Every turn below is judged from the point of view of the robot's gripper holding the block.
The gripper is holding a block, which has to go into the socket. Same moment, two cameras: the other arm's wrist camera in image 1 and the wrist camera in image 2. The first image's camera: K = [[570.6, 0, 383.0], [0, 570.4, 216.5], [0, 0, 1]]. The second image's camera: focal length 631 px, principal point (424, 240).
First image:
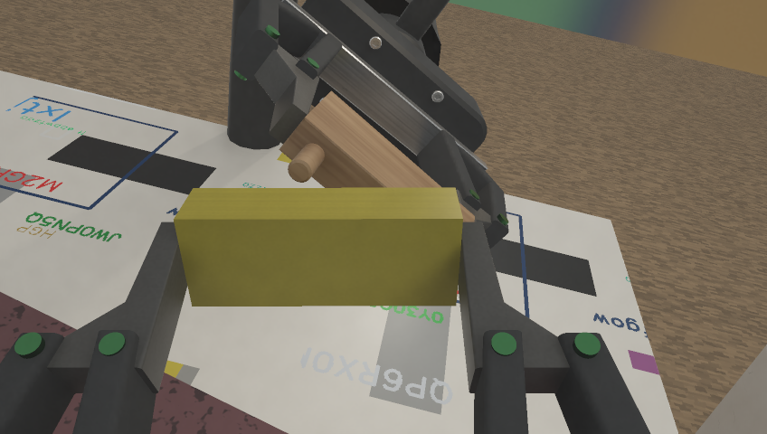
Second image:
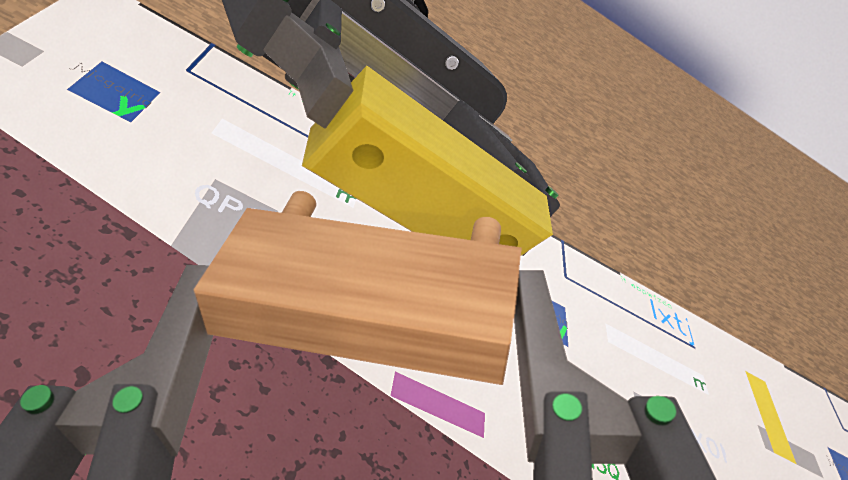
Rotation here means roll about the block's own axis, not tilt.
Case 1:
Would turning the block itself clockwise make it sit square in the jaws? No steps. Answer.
no
